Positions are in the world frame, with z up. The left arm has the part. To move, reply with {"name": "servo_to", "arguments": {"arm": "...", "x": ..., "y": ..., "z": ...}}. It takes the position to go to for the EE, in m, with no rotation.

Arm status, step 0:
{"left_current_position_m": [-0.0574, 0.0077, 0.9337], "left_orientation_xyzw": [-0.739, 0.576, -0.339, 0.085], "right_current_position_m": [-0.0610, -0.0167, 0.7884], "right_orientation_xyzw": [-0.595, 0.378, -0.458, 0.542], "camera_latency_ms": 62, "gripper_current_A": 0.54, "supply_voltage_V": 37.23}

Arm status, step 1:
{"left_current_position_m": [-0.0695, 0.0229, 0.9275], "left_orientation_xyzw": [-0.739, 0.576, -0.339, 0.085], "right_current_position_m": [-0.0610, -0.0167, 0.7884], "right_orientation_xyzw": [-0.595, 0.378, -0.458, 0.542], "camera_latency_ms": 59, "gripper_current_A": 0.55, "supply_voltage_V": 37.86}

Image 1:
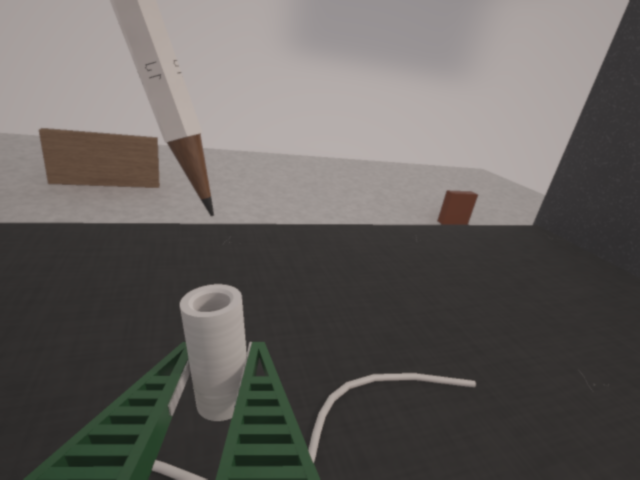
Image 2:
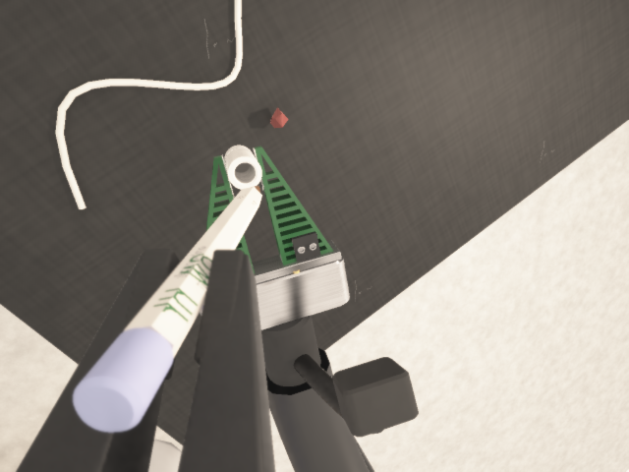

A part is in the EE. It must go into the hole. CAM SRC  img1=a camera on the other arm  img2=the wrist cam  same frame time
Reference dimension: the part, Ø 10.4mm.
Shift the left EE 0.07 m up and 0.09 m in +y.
{"name": "servo_to", "arguments": {"arm": "left", "x": -0.0695, "y": 0.1129, "z": 0.9975}}

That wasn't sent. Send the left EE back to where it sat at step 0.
{"name": "servo_to", "arguments": {"arm": "left", "x": -0.0574, "y": 0.0077, "z": 0.9337}}
